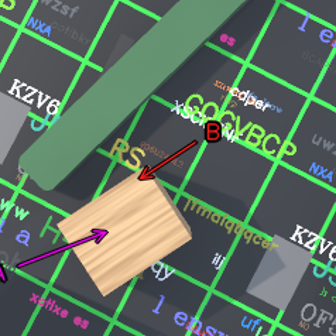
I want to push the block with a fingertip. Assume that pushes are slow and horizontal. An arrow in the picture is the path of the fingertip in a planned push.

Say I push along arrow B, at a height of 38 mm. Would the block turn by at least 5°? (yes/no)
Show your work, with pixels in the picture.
The push goes from [195, 142] to [140, 178].
In the picture, it goes mostly left.
The center of mass is at [127, 226].
The push's line passes above the center of mass.
Pushing left, above the center of mass, turns it counterclockwise.
Answer: yes
